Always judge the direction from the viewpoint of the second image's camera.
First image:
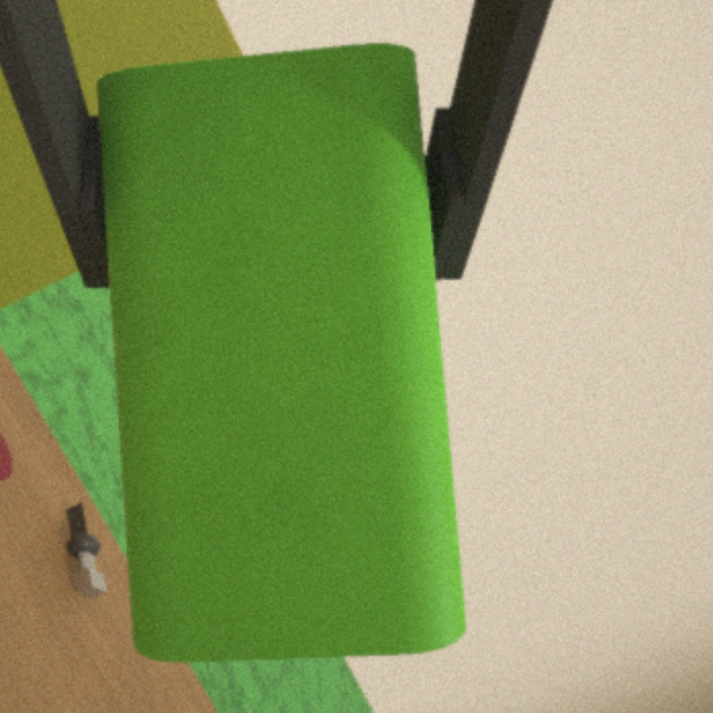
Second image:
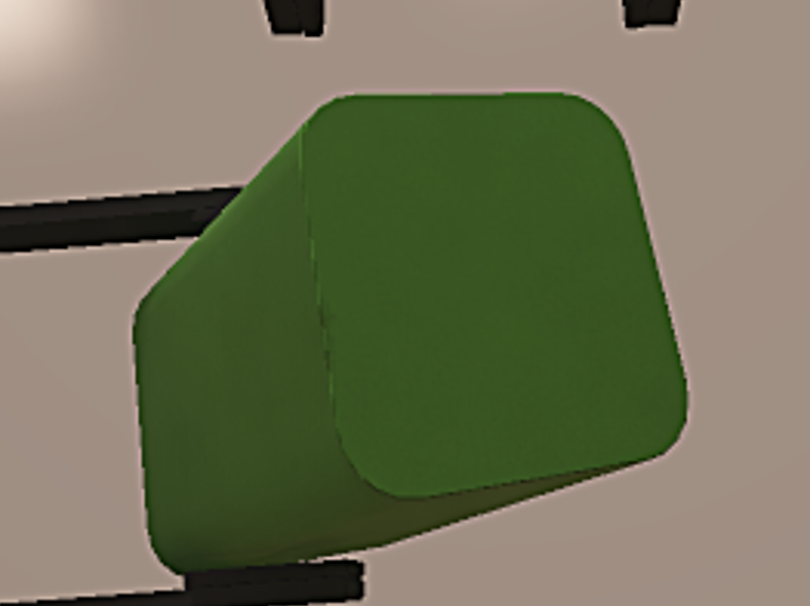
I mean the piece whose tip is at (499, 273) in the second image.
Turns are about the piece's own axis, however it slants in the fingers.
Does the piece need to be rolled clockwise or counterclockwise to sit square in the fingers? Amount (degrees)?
6° clockwise
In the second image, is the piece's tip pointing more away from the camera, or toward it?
toward
